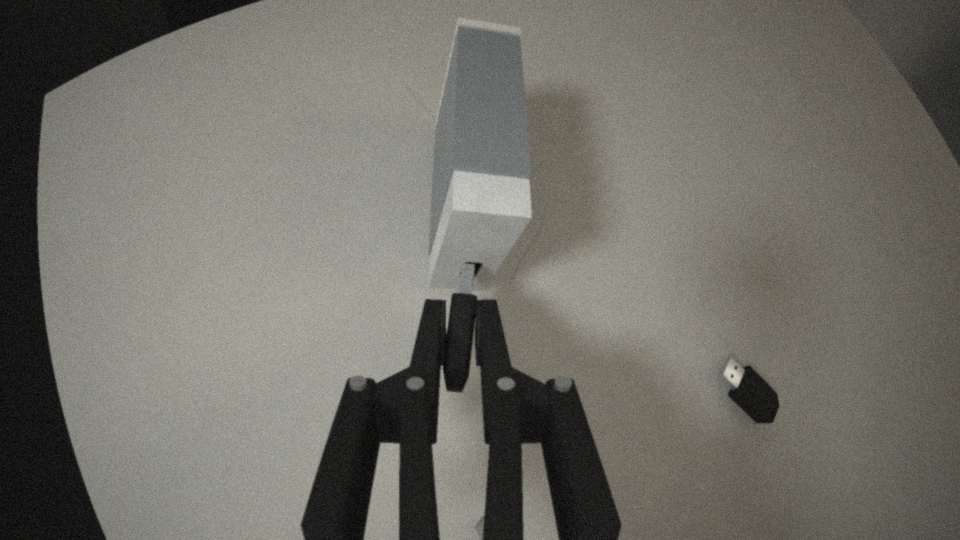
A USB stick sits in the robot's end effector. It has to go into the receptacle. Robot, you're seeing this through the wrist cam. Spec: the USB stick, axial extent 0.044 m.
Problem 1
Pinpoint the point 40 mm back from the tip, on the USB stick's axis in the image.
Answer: (455, 379)
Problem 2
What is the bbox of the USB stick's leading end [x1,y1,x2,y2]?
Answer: [461, 262, 474, 275]
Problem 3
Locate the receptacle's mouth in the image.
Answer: (470, 269)
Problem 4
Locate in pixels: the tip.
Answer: (468, 269)
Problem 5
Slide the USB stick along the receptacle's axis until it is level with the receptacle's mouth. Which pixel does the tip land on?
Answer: (468, 266)
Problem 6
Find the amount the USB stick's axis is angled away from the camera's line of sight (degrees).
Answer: 69 degrees
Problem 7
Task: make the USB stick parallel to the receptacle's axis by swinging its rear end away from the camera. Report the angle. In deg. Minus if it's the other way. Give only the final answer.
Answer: -1
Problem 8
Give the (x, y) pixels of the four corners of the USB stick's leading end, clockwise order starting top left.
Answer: (462, 262), (474, 264), (473, 275), (461, 274)
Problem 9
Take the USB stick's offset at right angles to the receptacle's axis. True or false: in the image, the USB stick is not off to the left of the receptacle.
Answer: False
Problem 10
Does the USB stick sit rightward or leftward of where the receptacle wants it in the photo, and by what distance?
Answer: Leftward, 1.0 mm
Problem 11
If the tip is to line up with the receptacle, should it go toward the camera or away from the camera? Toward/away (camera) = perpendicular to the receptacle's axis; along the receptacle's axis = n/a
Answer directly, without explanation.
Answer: Away
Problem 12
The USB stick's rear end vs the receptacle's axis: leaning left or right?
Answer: Left
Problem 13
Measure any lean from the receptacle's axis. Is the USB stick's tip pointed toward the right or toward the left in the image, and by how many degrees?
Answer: Toward the right, 6°
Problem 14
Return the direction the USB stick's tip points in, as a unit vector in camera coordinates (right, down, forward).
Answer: [0.10, -0.93, 0.35]
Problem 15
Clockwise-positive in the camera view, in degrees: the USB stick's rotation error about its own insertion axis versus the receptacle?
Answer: -9°
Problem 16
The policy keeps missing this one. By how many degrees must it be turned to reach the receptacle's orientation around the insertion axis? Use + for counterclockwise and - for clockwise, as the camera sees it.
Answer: -9°
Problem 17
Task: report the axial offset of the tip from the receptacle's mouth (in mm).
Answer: 1.4 mm
